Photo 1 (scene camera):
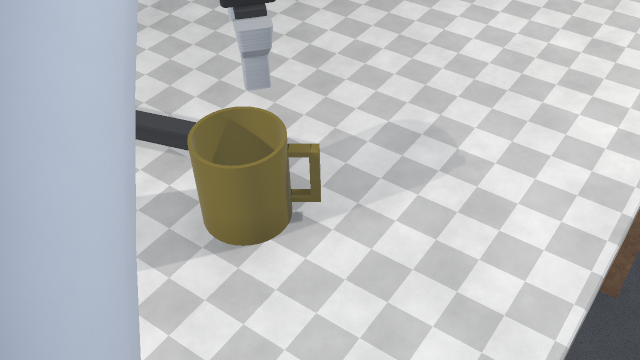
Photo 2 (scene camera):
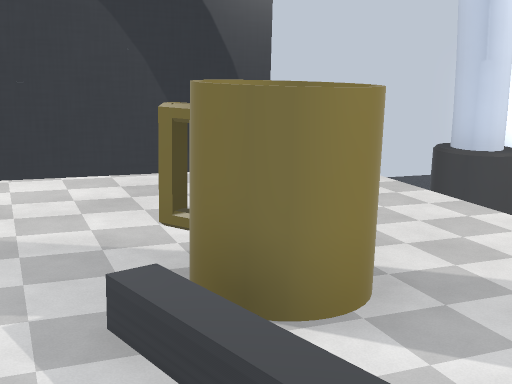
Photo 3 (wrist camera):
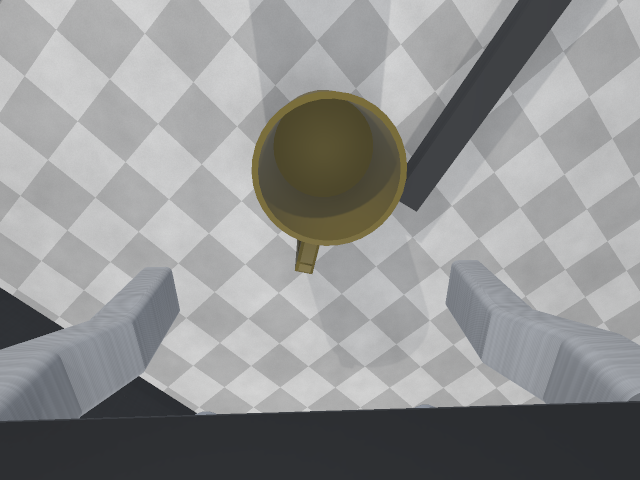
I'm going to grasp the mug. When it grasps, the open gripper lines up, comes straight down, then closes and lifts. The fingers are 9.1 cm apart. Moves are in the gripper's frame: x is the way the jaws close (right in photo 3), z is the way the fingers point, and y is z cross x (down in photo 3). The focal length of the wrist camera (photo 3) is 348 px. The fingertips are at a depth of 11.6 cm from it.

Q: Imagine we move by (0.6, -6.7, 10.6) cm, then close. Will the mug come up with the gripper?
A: No

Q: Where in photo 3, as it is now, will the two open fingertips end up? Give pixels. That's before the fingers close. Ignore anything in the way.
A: (235, 77) and (405, 75)

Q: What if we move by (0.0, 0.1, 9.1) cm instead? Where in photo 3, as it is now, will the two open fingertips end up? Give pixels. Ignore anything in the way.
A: (232, 207) and (390, 204)

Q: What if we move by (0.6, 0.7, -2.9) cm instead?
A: (165, 369) and (506, 360)

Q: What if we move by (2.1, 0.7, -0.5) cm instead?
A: (238, 316) and (511, 309)
